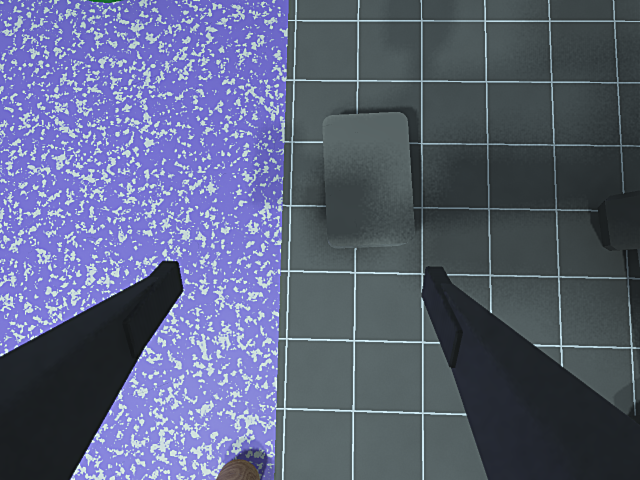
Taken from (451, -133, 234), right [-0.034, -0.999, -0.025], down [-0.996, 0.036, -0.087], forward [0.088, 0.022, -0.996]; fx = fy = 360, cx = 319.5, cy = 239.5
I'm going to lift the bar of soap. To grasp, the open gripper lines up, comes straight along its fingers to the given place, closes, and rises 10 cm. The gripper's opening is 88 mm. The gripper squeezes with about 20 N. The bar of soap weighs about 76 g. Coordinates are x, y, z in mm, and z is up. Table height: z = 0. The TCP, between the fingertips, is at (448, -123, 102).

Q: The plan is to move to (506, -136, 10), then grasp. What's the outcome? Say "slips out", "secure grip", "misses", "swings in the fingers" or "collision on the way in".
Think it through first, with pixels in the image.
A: Open fingertips: (261, 182) and (400, 184)
Their height above the table: 10 mm
Way in: a finger hits the bar of soap at (413, 203).
Answer: collision on the way in

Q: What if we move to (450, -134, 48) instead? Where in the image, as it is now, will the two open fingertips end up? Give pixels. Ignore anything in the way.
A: (245, 269) and (416, 273)

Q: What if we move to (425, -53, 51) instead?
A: (86, 325) and (259, 330)

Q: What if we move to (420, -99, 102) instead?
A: (116, 356) and (360, 363)
